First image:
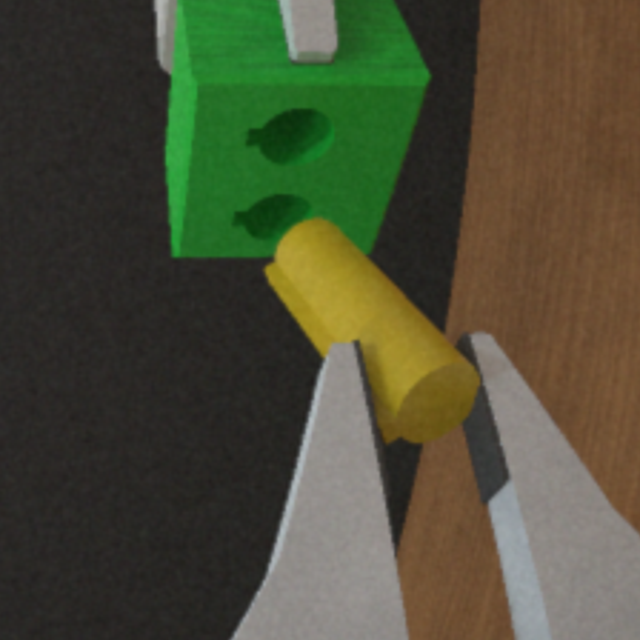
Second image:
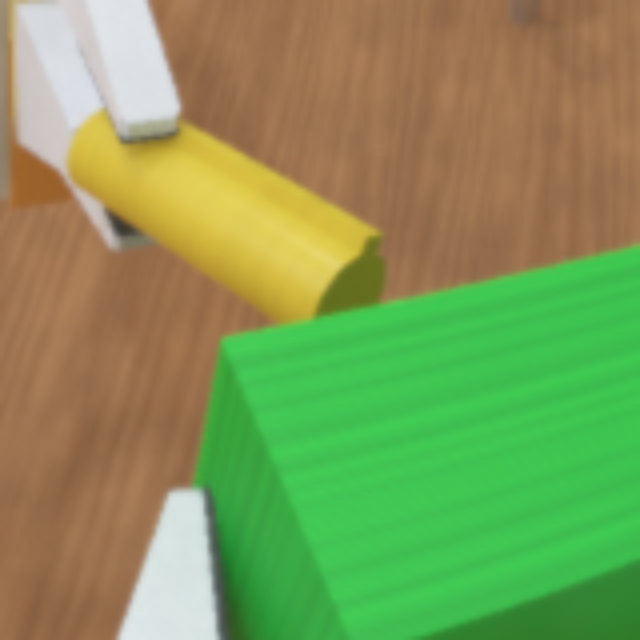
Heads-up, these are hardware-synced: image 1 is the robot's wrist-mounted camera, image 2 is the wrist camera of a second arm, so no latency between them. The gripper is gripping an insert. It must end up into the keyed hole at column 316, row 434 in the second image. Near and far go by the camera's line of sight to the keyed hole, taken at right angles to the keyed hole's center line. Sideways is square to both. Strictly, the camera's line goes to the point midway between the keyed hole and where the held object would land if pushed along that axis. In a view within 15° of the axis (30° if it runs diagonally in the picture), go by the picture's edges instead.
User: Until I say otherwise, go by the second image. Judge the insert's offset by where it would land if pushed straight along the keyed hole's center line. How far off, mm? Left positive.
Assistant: -9.8 mm
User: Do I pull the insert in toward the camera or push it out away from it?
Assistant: Pull it in toward the camera, 6.9 mm.
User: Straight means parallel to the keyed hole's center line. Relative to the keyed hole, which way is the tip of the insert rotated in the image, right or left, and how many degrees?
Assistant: Right, 25 degrees
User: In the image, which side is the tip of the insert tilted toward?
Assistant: Right
